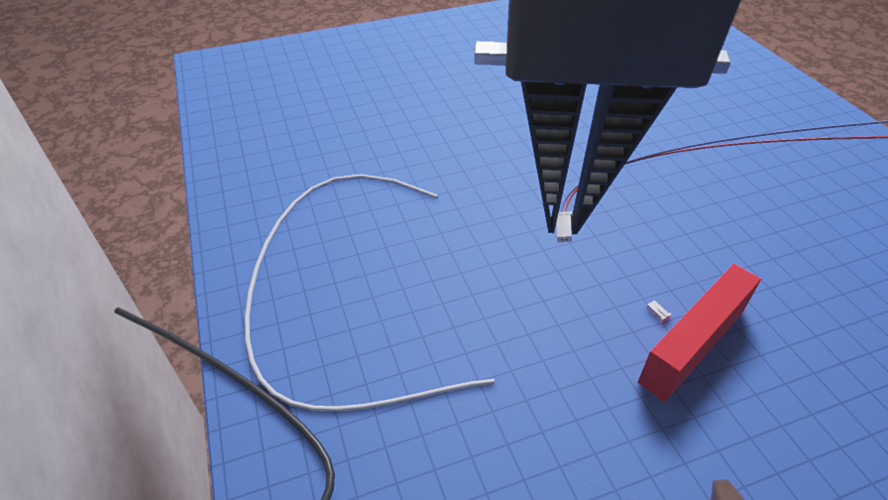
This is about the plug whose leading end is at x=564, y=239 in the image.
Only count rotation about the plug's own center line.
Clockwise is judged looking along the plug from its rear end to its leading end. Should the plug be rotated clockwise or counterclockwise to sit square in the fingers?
Counterclockwise

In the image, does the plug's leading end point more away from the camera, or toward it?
Toward

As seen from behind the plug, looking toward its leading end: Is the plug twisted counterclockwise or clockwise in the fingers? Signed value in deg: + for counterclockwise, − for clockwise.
-12
